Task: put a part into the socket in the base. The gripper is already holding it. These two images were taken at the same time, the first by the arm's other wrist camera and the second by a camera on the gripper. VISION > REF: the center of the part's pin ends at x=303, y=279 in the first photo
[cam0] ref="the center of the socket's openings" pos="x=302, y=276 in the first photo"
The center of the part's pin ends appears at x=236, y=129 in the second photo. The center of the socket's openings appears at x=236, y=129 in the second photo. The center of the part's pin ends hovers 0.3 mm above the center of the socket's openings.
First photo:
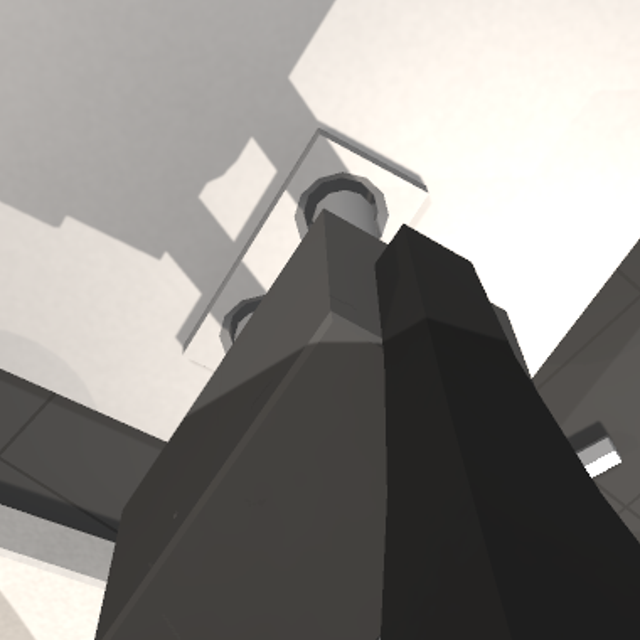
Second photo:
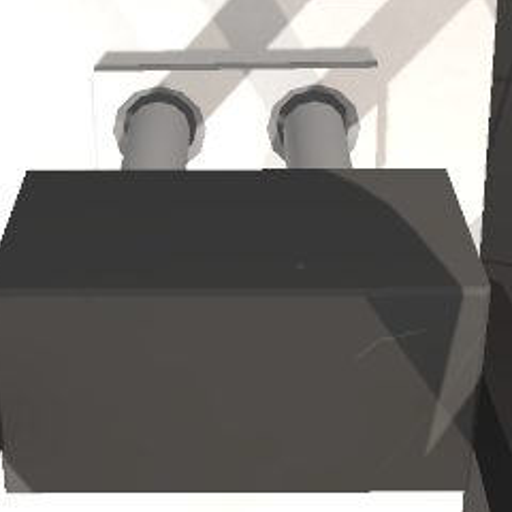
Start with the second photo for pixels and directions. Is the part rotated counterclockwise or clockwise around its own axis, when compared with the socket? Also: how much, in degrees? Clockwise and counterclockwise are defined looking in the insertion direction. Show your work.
Across its tip, its midline runs from x=130, y=130 to x=342, y=129
Matched to the socket, that would run from x=130, y=131 to x=342, y=128
So it's rolled about 1° clockwise
Answer: 1° clockwise
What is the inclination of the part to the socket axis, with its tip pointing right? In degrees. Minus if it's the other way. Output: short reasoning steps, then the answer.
Tip at x=236, y=129
30 mm back along its center line: x=237, y=367
If it were straight, that would be at x=232, y=343
The difference has a component of 4.6 px right
At about 18.82 px/mm, that's 4.6 / 18.82 = 0.2 mm
Its back end leans asin(0.2 / 30) = 0° that way
Answer: 0
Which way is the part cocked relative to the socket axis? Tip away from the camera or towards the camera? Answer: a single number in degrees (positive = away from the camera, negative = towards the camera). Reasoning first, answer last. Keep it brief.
If it were straight, the part would be seen about 22° from end-on
It's seen about 25° from end-on
Its back end leans 25 - 22 = 3° away from the camera, so its tip points towards the camera
Answer: -3
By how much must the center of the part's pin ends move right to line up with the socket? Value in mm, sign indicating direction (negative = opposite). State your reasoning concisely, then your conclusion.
Tip at x=236, y=129, socket at x=236, y=129
Gap along the axis ≈ 0.3 mm
Pushed straight in, it lands at x=236, y=128
Its miss has a component of 0.0 px left
Scale that way ≈ 12.85 px/mm
Offset = 0.0 / 12.85 = 0.0 mm
Answer: 0.0
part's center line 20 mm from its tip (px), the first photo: x=306, y=419
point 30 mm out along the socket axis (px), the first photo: x=333, y=525
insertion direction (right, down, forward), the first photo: [-0.05, -0.43, 0.90]
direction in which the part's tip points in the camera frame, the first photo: [0.00, -0.41, 0.91]
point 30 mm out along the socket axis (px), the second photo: x=233, y=341
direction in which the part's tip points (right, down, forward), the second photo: [0.00, -0.41, 0.91]
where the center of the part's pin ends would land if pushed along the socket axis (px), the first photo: x=303, y=277
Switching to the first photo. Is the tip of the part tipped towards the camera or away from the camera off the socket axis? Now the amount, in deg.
1° away
